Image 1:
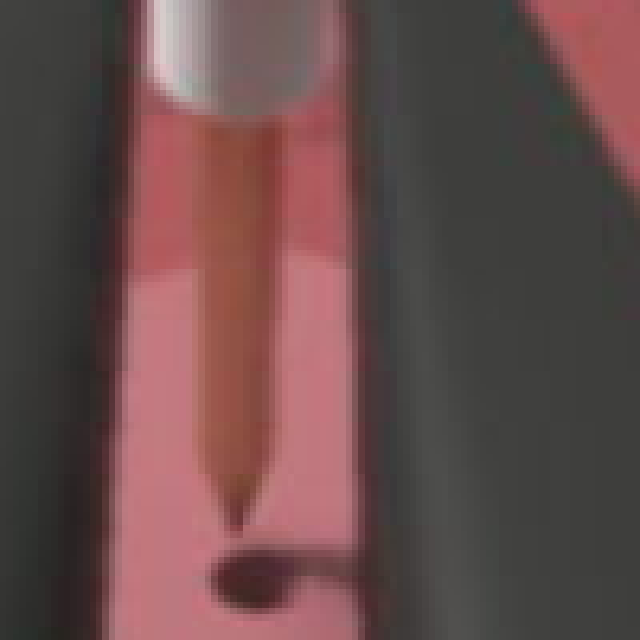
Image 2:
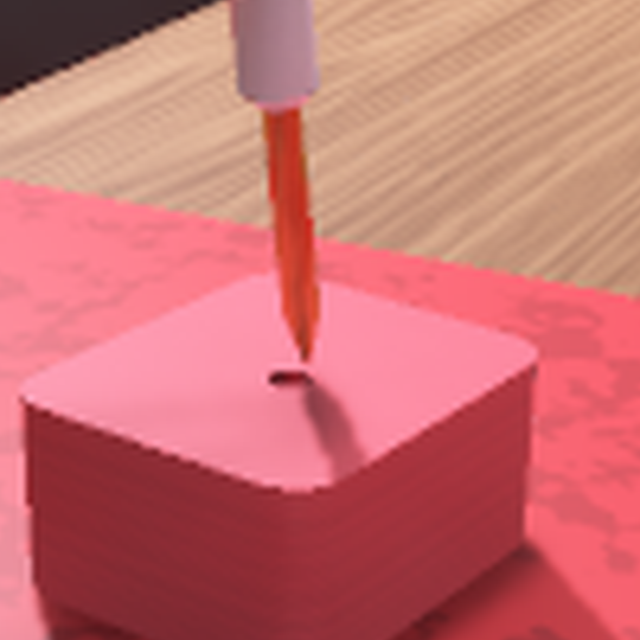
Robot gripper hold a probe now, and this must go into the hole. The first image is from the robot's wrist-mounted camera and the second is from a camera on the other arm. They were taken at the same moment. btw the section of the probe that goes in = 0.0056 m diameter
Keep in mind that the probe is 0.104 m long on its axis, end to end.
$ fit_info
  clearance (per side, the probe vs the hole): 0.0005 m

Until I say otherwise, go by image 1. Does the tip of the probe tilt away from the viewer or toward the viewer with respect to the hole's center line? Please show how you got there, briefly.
If it were straight, the probe would be seen about 50° from end-on
It's seen about 44° from end-on
Its tail end leans 50 - 44 = 6° toward the viewer, so its tip points away from the viewer
So: Away

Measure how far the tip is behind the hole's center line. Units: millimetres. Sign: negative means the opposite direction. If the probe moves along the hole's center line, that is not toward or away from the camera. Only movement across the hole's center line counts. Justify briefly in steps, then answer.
Image 1: tip at (234, 534), hole at (256, 580)
Image 2: tip at (307, 364), hole at (290, 379)
Let g be the gap along the axis, d the offset away from image 1's camera, and s the offset to the right in image 1
s ≈ -1.6 mm
In image 1 it looks 3.1 mm out along the axis: 0.76 g + 0.65 d = 3.1
In image 2 it looks 2.5 mm across the axis (right is positive): 0.92 d + 0.4 s = 2.5
Solving: g = 1.2 mm, d = 3.4 mm
So: 3.4

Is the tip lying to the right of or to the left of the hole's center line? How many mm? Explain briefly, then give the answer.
Tip at (234, 534), hole at (256, 580)
Gap along the axis ≈ 1.1 mm
Pushed straight in, it lands at (234, 547)
Its miss has a component of 23.1 px to the left
Scale that way ≈ 14.28 px/mm
Offset = 23.1 / 14.28 = 1.6 mm
So: Left, 1.6 mm

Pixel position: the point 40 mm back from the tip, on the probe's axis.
(242, 83)

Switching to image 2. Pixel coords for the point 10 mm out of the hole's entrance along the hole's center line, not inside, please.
(290, 314)

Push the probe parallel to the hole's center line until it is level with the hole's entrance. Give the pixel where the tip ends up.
(307, 371)

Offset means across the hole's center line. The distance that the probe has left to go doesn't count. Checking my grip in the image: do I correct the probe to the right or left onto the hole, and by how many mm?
Left, 2.5 mm

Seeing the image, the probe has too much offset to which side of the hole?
The right
